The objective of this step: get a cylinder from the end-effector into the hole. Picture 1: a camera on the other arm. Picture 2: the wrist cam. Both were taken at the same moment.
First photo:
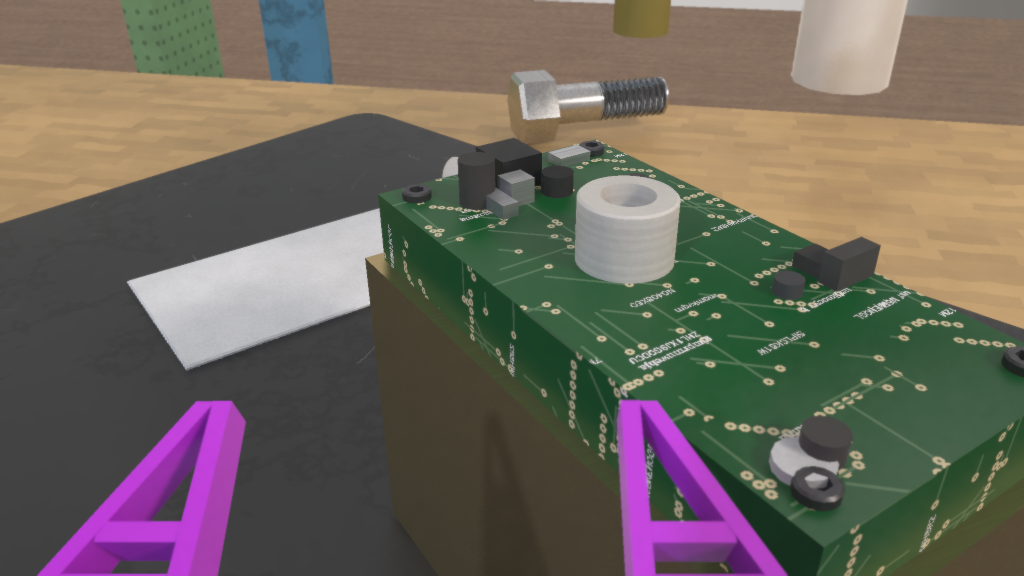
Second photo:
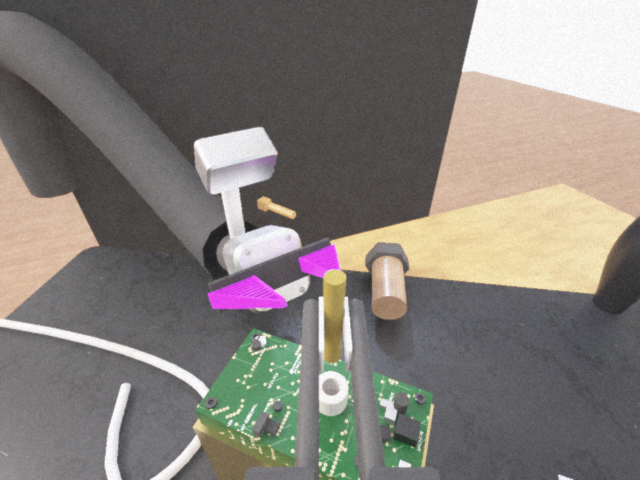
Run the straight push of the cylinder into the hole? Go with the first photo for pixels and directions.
Yes. It's lined up and straight, so push it straight in.
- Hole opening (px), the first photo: (628, 194)
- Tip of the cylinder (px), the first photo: (640, 31)
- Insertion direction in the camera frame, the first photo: [0.00, 0.86, 0.50]
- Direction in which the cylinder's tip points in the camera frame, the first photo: [0.00, 0.87, 0.50]
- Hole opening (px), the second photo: (331, 386)
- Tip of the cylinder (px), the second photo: (332, 355)
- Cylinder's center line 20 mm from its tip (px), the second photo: (333, 325)
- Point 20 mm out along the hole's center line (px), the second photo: (332, 362)
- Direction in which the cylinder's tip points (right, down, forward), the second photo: [0.00, 0.80, 0.60]
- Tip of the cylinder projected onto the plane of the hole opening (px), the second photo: (330, 387)
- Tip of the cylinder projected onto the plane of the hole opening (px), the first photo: (629, 194)
